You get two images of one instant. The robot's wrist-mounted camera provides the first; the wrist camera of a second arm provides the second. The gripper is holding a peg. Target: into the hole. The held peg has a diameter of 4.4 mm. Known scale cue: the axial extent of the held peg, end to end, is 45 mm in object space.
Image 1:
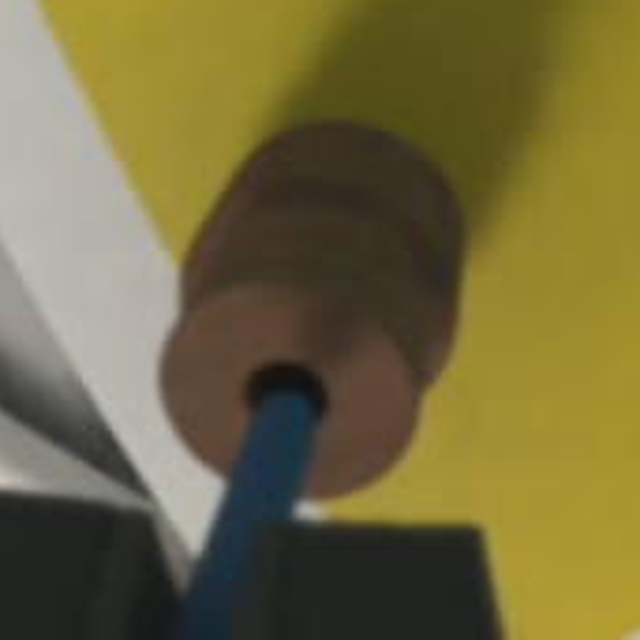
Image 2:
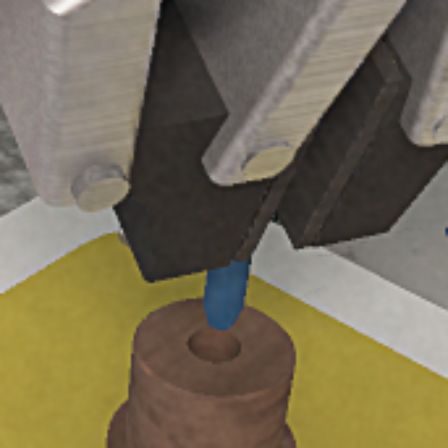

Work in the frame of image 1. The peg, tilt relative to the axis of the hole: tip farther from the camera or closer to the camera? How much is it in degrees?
4° closer
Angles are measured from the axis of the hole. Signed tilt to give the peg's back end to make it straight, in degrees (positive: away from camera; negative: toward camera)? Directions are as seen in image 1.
-4°
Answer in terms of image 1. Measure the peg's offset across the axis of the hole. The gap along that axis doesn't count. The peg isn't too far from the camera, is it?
No, it isn't.
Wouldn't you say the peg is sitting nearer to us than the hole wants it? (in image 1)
Yes
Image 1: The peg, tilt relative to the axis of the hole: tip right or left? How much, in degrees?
0°
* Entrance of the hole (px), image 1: (286, 397)
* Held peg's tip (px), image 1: (289, 411)
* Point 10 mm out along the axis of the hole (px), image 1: (259, 474)
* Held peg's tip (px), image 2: (220, 321)
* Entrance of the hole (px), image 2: (214, 345)
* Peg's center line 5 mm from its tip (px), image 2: (225, 286)
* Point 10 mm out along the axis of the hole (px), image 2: (224, 272)
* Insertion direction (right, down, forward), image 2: [-0.02, 0.79, 0.62]
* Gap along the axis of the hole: 3 mm
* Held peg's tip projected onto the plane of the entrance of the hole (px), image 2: (217, 340)
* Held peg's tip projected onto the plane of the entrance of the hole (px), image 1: (295, 391)
